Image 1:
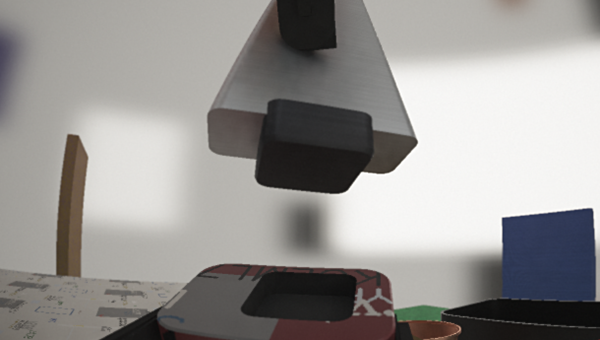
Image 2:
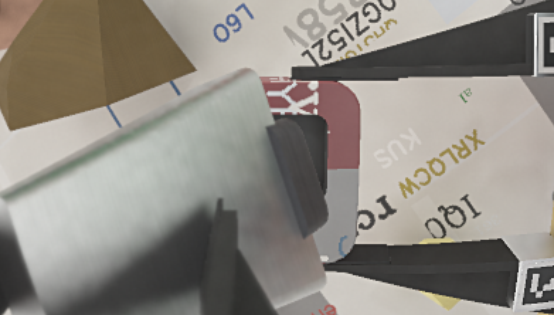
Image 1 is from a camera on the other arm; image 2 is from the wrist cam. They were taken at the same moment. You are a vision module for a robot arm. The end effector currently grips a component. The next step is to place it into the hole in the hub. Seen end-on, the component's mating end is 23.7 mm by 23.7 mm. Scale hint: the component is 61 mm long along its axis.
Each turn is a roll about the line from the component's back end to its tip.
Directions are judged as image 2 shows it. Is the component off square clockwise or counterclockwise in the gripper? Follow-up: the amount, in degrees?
Counterclockwise, 22 degrees
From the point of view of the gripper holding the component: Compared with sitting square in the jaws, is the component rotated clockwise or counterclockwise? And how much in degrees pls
Counterclockwise, 22 degrees
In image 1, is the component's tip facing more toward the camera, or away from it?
Toward
